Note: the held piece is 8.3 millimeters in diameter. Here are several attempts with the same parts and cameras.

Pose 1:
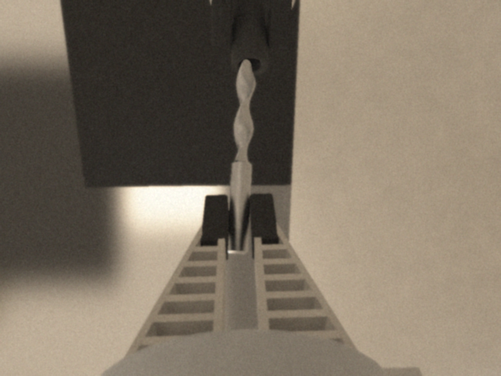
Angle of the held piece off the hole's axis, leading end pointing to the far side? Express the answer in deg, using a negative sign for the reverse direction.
-2
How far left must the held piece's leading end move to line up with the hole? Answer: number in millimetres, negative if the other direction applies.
-1.3
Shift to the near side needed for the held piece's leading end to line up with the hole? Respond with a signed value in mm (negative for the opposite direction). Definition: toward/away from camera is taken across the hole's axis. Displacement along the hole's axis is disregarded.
-6.5
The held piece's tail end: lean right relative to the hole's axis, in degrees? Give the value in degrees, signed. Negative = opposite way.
-4
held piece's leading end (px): x=247, y=64
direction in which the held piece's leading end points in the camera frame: [0.04, -0.97, 0.22]

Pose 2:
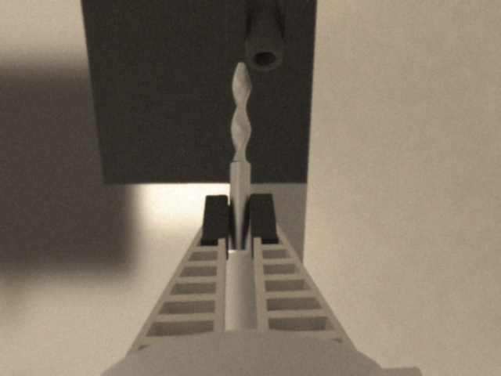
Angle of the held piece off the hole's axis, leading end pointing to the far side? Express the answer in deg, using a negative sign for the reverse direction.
0
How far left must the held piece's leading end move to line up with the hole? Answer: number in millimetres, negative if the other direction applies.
-10.1
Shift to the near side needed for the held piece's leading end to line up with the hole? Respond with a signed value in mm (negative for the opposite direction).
-1.3
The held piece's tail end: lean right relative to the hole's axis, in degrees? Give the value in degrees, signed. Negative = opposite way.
-1
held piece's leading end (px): x=242, y=68
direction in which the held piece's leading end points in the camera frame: [0.01, -0.97, 0.26]
